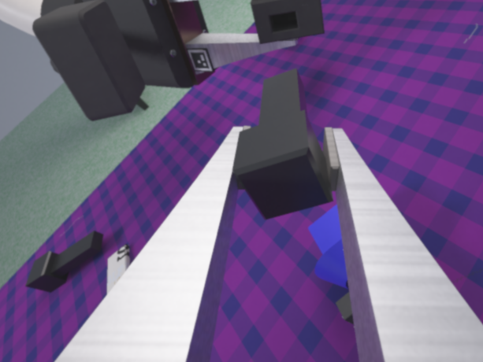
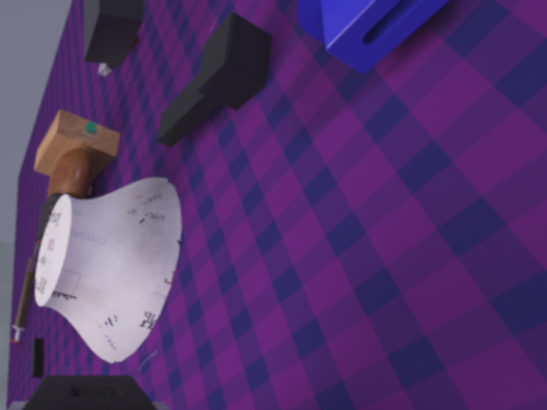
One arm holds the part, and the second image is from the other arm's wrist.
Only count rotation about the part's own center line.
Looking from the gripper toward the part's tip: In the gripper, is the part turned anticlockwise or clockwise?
anticlockwise

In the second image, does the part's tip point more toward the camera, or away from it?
toward

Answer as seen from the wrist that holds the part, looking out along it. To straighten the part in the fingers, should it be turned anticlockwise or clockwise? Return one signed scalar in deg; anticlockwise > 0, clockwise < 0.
-22
